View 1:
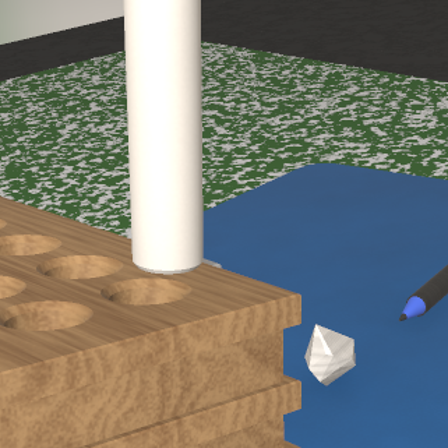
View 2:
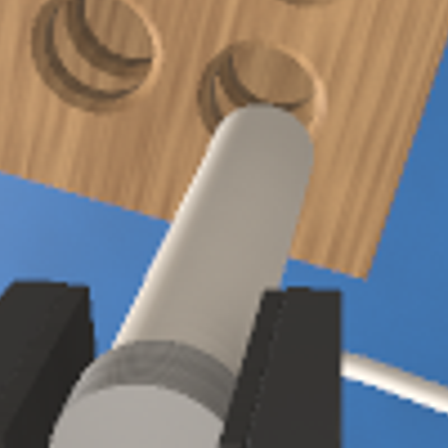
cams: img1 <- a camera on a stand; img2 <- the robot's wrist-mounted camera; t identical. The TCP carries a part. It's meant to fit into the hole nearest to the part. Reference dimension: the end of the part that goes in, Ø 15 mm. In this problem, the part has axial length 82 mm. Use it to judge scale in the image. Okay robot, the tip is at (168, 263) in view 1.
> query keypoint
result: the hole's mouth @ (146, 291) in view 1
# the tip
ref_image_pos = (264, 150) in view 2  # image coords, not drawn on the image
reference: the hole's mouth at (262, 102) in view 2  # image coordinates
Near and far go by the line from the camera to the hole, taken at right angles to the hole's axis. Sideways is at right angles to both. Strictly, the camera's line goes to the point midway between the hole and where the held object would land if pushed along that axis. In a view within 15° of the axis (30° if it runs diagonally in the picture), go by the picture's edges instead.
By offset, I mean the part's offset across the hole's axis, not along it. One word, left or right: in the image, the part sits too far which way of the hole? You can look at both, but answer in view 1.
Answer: right
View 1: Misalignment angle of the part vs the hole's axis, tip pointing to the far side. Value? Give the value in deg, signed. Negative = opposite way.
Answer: 3
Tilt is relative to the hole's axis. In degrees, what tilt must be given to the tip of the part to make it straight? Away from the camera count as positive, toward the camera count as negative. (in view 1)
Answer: -3°
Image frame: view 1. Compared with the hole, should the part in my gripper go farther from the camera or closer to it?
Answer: It should go farther from the camera.
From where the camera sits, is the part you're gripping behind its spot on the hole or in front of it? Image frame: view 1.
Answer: In front
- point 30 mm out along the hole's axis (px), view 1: (139, 151)
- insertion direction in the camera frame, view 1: [-0.02, 0.92, 0.40]
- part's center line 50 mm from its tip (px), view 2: (206, 306)
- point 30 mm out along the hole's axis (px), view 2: (236, 168)
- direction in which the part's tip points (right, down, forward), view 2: [0.01, -0.47, 0.88]
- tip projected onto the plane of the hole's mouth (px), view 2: (269, 136)
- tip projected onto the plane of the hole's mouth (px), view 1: (169, 293)
